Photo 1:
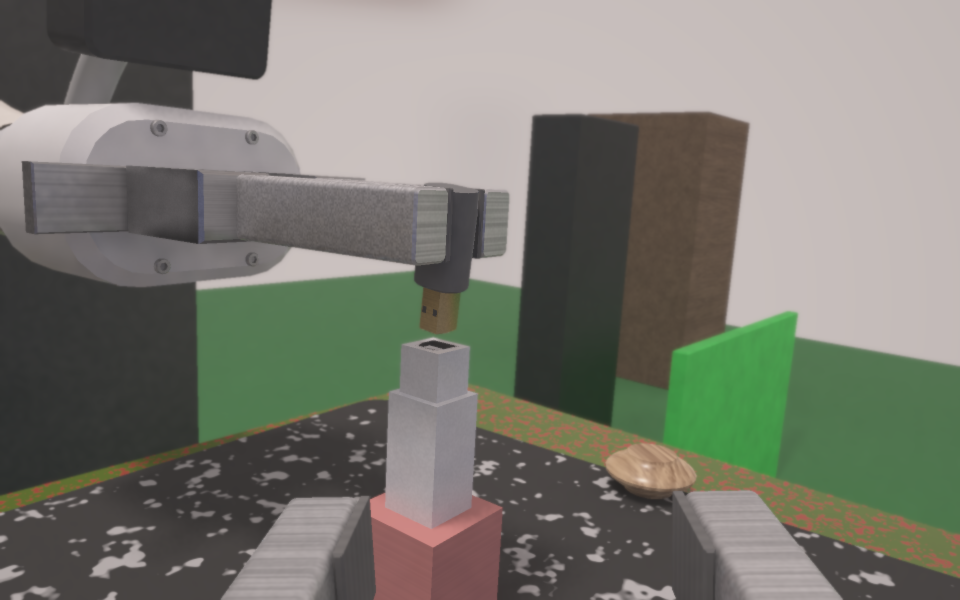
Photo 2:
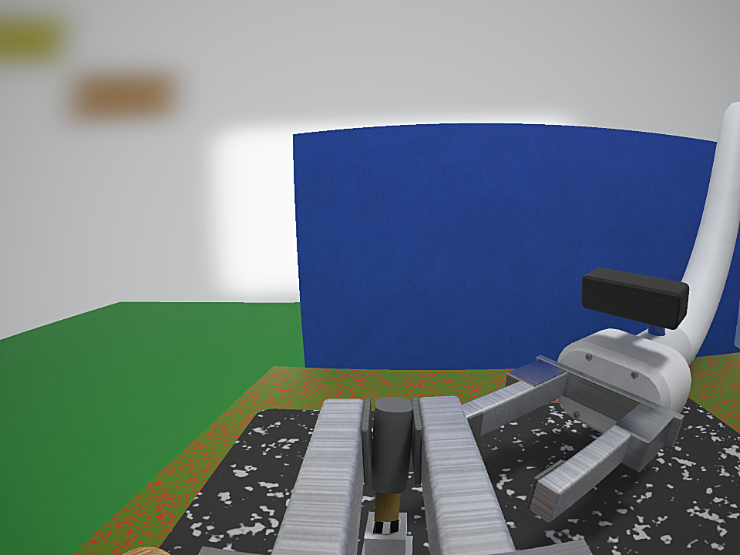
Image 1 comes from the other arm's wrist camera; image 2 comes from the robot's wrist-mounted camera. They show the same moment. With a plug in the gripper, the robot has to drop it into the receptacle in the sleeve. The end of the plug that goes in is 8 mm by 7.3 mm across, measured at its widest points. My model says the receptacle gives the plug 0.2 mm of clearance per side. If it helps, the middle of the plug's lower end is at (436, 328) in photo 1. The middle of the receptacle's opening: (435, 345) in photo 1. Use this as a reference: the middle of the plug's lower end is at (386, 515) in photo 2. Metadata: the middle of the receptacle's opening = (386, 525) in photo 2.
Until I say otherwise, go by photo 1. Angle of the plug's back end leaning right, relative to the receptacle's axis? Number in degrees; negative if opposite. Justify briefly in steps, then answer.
Leading end at (436, 328)
30 mm back along its center line: (448, 217)
If it were straight, that would be at (441, 214)
The difference has a component of 7.0 px right
At about 3.95 px/mm, that's 7.0 / 3.95 = 1.8 mm
Its back end leans asin(1.8 / 30) = 3° that way, so its leading end points left
Final answer: 3

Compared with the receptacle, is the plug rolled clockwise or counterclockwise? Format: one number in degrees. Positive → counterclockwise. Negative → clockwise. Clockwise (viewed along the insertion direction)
4

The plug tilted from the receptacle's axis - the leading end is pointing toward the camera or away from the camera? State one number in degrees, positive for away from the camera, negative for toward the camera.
8

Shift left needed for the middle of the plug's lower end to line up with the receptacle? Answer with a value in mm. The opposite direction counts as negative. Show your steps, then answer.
Leading end at (436, 328), receptacle at (435, 345)
Gap along the axis ≈ 4.6 mm
Pushed straight in, it lands at (435, 345)
Its miss has a component of 0.5 px left
Scale that way ≈ 3.78 px/mm
Offset = 0.5 / 3.78 = 0.1 mm
Final answer: -0.1

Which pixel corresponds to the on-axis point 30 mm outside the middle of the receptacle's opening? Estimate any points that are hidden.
(441, 232)

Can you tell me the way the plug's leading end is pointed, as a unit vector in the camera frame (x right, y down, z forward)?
[-0.12, 0.94, 0.31]

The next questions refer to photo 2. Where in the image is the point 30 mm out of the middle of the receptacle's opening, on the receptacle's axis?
(384, 448)

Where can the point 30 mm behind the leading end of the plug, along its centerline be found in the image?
(392, 428)

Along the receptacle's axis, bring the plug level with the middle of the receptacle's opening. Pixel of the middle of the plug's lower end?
(386, 525)
